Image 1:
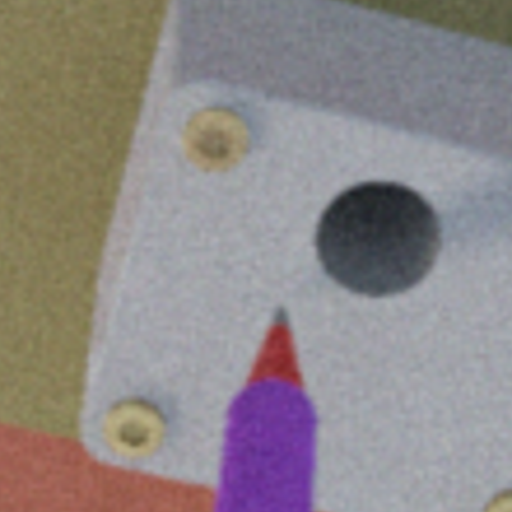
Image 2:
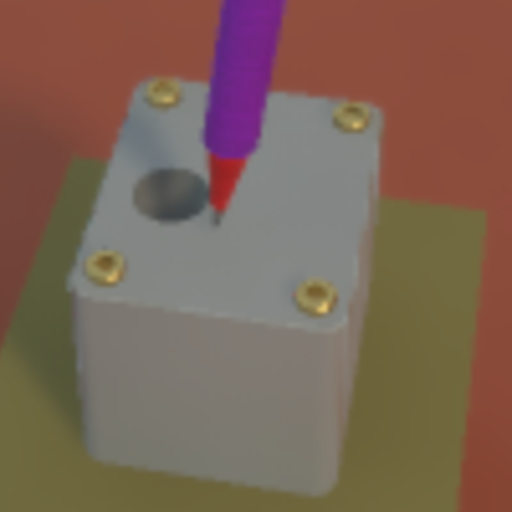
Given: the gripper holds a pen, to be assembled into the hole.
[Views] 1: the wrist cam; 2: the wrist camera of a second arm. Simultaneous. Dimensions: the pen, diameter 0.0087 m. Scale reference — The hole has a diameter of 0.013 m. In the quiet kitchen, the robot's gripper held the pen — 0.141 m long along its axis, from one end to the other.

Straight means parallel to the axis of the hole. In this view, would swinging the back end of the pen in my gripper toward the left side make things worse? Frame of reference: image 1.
Yes

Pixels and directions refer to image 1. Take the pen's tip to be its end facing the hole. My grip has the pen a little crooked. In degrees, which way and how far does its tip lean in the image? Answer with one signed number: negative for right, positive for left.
-4.9°

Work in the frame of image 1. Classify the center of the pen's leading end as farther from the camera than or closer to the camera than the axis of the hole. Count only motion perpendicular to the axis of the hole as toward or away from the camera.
Farther

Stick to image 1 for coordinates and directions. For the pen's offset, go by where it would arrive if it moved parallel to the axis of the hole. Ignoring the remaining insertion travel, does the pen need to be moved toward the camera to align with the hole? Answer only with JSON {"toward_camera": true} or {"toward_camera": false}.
{"toward_camera": true}

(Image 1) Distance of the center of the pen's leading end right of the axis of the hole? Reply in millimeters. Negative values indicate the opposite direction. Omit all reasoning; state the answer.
-10.7

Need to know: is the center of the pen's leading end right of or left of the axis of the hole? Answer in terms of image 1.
Left

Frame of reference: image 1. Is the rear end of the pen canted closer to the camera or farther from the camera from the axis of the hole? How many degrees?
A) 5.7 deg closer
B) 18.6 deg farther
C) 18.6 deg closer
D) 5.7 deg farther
D
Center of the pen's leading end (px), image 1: (281,307)
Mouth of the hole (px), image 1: (378,239)
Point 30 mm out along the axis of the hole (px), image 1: (402,368)
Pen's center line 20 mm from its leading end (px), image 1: (272,415)
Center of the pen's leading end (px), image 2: (215,226)
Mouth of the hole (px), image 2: (171,194)
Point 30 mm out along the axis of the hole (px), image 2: (166,54)
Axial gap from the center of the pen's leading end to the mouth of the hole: 2.0 mm
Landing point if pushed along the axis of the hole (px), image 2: (215,235)
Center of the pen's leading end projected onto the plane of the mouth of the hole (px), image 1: (280,299)
